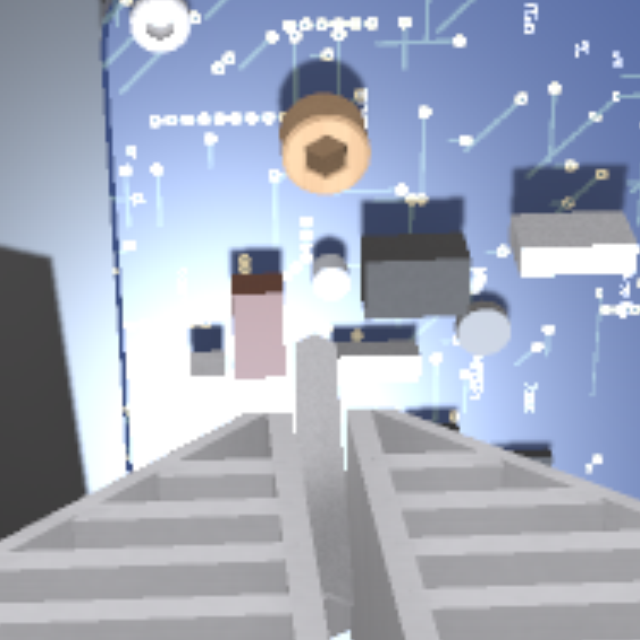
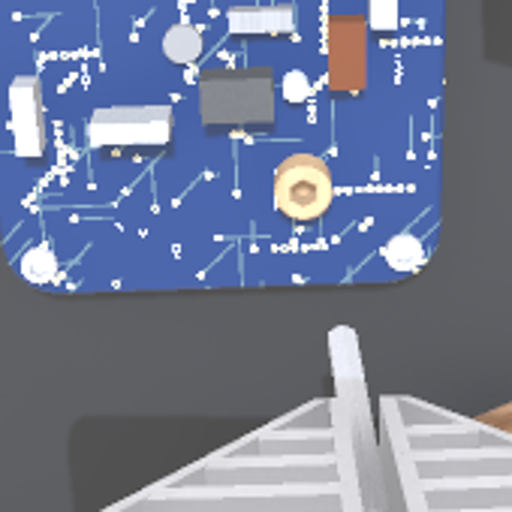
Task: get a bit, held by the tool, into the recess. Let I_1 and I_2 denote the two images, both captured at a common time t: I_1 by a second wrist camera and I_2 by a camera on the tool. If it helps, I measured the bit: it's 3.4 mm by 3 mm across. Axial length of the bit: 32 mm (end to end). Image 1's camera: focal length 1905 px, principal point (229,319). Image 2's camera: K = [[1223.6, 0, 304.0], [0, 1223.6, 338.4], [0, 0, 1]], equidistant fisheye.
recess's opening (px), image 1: (326,156)
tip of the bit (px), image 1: (315,352)
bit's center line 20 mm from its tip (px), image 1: (322,504)
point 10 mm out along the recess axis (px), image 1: (334,207)
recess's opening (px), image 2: (303,194)
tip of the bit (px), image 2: (341,336)
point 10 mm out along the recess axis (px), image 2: (305,224)
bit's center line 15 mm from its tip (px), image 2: (355,415)
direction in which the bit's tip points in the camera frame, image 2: [-0.07, -0.53, 0.84]
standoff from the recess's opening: 36.4 mm
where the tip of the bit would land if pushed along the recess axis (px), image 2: (328,204)
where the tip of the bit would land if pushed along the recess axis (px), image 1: (288,141)

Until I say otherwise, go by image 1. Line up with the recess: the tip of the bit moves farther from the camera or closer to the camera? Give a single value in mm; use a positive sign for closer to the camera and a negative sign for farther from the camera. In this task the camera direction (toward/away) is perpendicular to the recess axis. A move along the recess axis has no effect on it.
-2.0

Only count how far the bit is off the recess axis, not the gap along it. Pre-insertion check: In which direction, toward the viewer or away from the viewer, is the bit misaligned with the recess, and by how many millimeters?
Toward the viewer, 2.0 mm

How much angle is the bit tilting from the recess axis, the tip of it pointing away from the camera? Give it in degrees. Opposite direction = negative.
+2

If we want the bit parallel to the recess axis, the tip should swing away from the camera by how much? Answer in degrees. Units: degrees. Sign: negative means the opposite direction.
-2
